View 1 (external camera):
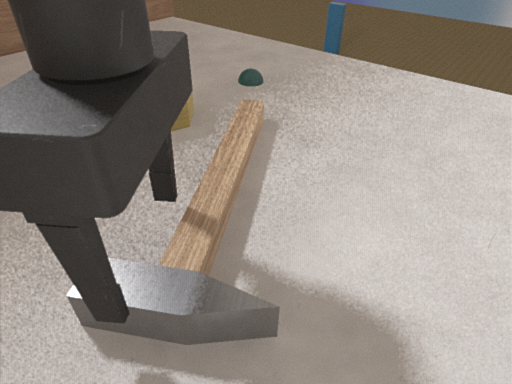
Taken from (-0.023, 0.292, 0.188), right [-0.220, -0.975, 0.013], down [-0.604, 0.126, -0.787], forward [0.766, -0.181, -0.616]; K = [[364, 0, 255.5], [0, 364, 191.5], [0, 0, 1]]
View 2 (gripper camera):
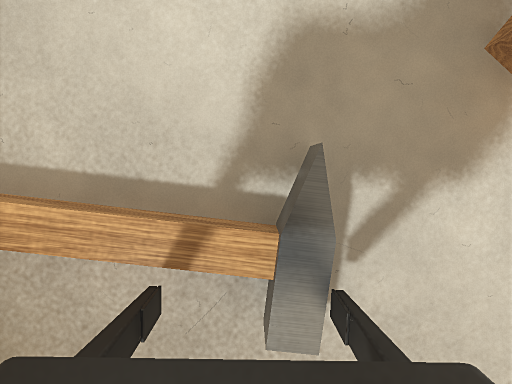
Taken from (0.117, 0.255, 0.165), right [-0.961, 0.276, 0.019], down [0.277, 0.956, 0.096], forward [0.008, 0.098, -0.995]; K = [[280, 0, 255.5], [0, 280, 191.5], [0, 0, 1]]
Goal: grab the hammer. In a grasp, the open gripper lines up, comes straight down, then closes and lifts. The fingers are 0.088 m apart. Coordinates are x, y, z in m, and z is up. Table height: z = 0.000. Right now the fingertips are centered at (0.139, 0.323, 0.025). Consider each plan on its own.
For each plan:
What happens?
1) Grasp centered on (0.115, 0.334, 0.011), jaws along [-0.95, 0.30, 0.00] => It's held firmly, and lifts cleanly.
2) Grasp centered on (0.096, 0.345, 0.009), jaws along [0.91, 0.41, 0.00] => It slips out as the fingers close.
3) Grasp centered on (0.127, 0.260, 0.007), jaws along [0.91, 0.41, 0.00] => A finger hits the hammer on the way in.
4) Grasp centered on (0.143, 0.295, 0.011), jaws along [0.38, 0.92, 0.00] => It's held firmly, and lifts cleanly.
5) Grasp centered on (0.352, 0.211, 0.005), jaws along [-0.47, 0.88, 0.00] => A finger catches its edge, and pushes it aside.
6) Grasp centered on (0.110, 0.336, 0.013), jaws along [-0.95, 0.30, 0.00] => It's held firmly, and lifts cleanly.
